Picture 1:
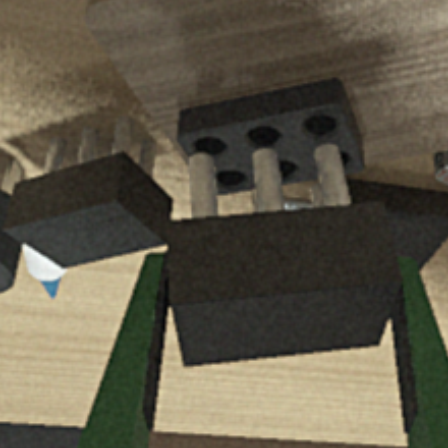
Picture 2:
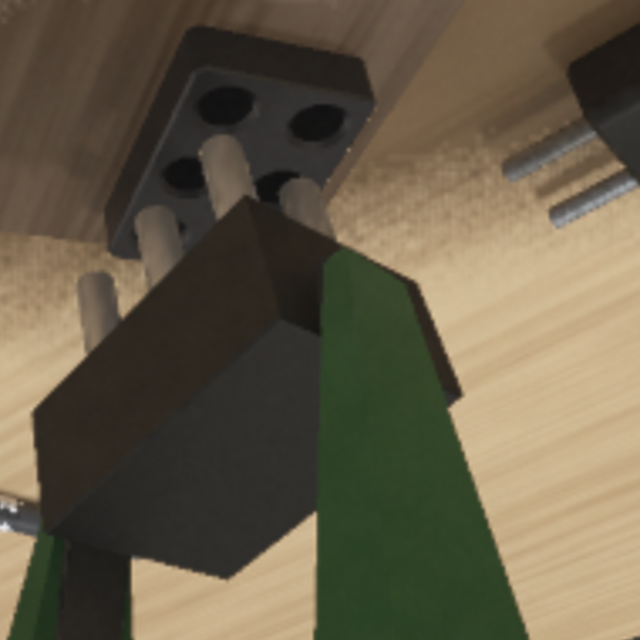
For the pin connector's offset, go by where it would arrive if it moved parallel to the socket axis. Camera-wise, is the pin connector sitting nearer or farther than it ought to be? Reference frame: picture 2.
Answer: nearer
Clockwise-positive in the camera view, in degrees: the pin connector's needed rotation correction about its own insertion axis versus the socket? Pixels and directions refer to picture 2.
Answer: -20°
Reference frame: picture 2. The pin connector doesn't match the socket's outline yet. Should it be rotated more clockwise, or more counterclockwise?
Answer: It should be rotated more counterclockwise.
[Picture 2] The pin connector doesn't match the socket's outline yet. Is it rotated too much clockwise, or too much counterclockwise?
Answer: It's rotated too much clockwise.
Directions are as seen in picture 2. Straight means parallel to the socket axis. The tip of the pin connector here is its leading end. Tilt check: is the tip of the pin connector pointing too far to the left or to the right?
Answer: left
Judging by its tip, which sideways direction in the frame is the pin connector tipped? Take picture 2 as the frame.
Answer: Left
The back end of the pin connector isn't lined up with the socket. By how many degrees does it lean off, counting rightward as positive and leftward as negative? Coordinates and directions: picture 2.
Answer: +4°
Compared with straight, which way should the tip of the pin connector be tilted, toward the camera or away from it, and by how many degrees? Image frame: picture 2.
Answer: Toward the camera, 7°
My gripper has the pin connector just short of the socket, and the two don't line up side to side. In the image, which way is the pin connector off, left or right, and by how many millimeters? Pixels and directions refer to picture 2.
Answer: Left, 6 mm
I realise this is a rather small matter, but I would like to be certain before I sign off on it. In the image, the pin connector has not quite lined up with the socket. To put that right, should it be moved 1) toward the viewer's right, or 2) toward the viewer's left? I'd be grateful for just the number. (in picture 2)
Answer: 1
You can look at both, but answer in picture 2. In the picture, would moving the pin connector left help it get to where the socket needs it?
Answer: No
